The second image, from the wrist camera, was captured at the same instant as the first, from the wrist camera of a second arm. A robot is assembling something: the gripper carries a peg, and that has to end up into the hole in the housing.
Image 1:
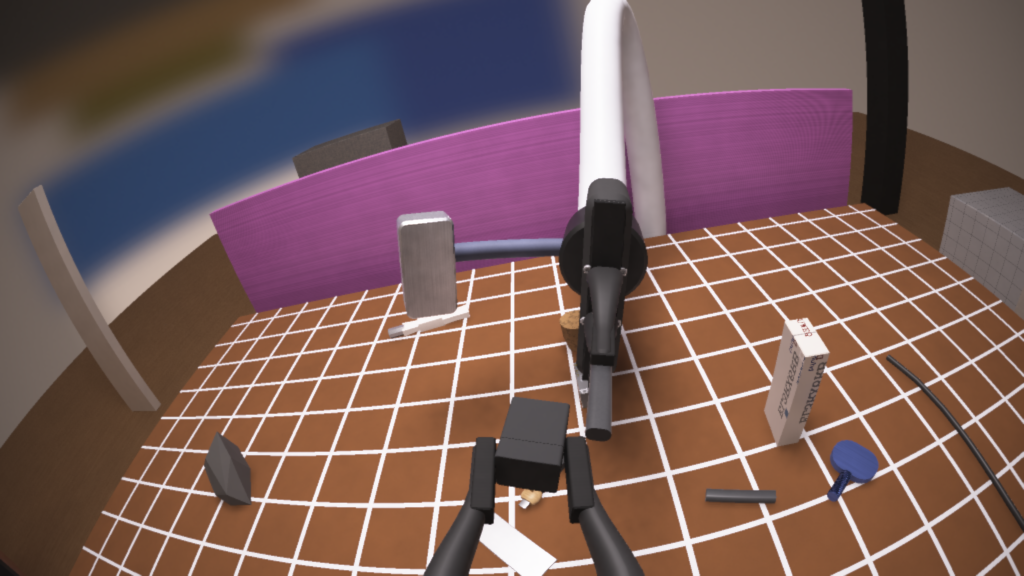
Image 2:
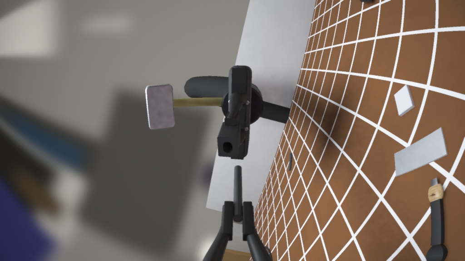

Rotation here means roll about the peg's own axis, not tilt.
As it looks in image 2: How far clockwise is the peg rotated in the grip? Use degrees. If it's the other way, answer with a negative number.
-3.3

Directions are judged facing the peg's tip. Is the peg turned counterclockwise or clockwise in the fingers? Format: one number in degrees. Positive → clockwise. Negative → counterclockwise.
+3.3

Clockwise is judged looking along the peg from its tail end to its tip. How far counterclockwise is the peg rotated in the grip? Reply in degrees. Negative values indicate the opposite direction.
+3.3
